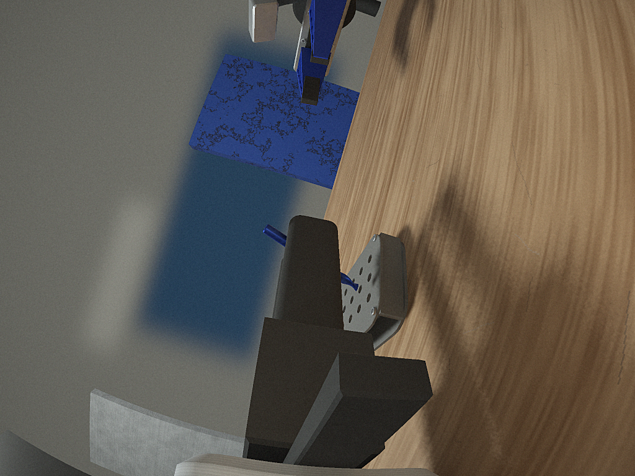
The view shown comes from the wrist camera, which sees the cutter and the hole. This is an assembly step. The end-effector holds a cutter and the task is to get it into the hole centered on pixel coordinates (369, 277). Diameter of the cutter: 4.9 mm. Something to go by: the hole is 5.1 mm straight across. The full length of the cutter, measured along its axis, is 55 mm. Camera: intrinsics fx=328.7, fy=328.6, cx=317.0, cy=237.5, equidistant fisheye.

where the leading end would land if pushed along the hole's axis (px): [369, 290]
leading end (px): [357, 287]
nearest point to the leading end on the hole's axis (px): [357, 274]
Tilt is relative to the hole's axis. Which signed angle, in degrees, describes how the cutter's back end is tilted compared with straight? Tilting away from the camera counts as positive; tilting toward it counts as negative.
-7°
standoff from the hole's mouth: 7 mm
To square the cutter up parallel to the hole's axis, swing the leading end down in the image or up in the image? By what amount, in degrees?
up, 16°
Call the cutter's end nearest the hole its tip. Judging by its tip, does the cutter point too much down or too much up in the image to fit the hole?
down
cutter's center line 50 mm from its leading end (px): [273, 233]
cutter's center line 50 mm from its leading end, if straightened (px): [260, 260]
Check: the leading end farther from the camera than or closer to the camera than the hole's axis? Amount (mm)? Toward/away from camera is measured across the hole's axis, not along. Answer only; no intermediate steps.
closer, 6 mm
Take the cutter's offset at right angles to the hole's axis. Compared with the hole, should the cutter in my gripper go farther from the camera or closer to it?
It should go farther from the camera.
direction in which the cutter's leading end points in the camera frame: [0.81, 0.54, 0.22]
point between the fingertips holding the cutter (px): [308, 247]
